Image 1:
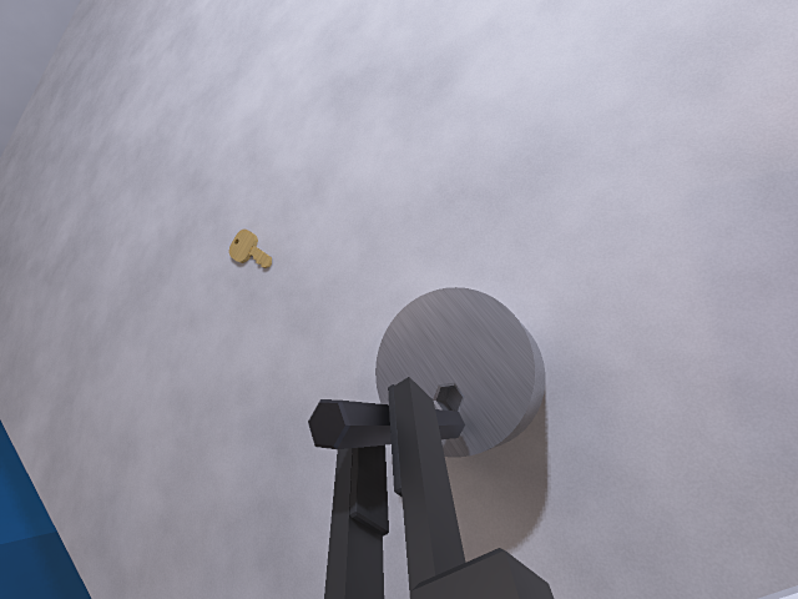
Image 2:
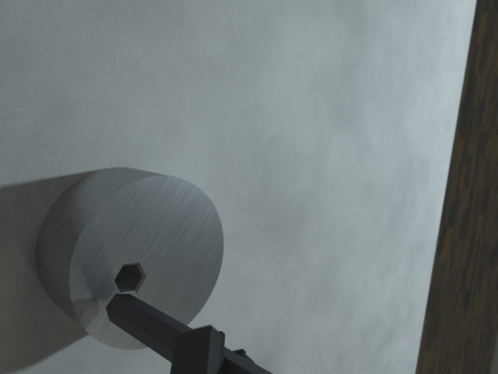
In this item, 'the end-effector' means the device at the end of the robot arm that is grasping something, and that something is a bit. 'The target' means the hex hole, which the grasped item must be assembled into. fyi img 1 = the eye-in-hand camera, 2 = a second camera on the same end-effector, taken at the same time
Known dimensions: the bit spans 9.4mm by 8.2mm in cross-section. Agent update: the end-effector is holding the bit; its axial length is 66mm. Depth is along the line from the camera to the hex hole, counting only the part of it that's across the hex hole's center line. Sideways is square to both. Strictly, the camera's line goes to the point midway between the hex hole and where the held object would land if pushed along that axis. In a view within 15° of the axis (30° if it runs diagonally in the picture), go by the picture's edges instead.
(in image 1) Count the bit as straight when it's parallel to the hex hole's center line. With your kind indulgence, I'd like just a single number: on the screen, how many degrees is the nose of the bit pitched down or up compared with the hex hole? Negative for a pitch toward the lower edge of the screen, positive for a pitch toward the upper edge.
-2°
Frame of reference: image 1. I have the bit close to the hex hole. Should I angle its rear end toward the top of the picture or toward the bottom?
Bottom
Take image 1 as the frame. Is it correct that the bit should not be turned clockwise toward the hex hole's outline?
Yes
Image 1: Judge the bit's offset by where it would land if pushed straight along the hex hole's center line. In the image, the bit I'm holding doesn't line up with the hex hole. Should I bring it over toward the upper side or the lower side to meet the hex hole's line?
upper
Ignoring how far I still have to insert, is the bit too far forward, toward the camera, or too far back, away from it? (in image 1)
It's too far forward.
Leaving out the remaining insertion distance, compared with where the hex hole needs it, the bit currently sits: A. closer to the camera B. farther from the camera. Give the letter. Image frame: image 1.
A
